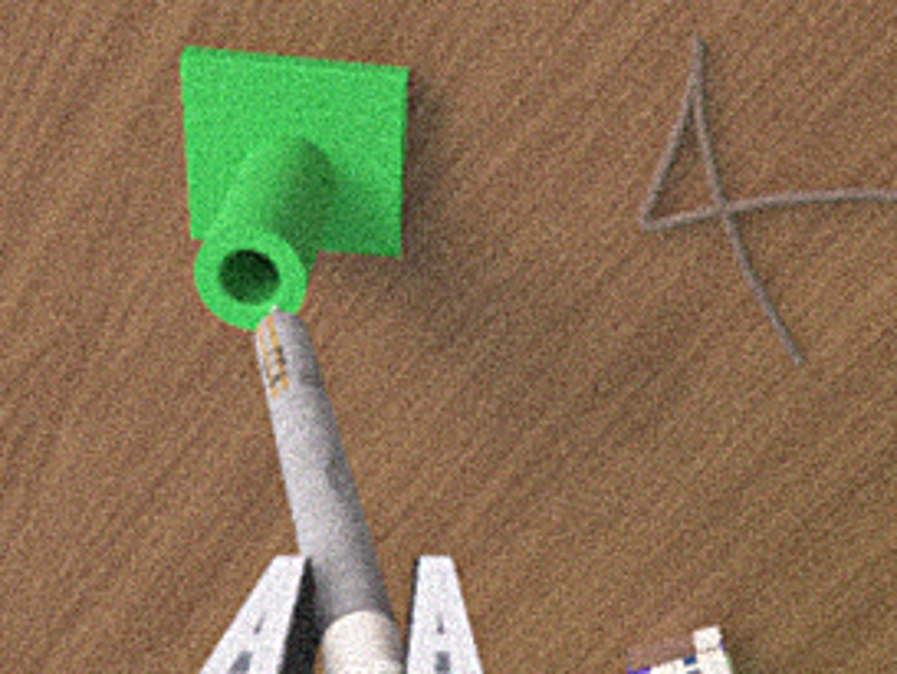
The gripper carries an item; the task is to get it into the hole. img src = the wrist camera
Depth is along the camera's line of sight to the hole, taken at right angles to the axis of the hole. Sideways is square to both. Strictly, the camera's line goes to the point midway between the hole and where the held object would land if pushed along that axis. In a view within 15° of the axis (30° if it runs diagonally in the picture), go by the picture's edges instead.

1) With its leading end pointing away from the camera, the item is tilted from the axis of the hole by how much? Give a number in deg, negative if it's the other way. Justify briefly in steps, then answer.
Leading end at [275, 308]
50 mm back along its center line: [304, 421]
If it were straight, that would be at [233, 430]
The difference has a component of 28.8 px nearer to the camera
At about 4.73 px/mm, that's 28.8 / 4.73 = 6.1 mm
Its back end leans asin(6.1 / 50) = 7° that way, so its leading end points further from the camera
Answer: 7

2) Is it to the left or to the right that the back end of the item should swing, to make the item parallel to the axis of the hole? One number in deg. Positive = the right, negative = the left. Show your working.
Leading end at [275, 308]
50 mm back along its center line: [304, 421]
If it were straight, that would be at [233, 430]
The difference has a component of 63.0 px to the right
At about 5.71 px/mm, that's 63.0 / 5.71 = 11.0 mm
Its back end leans asin(11.0 / 50) = 13° that way, so its leading end points to the left
Answer: -13

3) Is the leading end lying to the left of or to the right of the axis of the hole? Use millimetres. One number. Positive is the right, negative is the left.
6.8

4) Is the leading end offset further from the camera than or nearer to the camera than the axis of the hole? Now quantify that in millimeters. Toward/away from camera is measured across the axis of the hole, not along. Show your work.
Leading end at [275, 308], hole at [250, 279]
Gap along the axis ≈ 1.9 mm
Pushed straight in, it lands at [276, 304]
Its miss has a component of 13.0 px further from the camera
Scale that way ≈ 4.29 px/mm
Offset = 13.0 / 4.29 = 3.0 mm
Answer: Further, 3.0 mm

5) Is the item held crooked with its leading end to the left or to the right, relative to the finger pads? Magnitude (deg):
Left, 15°

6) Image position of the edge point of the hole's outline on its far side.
[241, 304]

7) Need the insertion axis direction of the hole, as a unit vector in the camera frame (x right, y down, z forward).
[0.00, -0.61, 0.80]

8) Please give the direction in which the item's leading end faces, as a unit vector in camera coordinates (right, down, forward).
[-0.25, -0.57, 0.78]

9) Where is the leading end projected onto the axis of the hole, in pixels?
[248, 283]
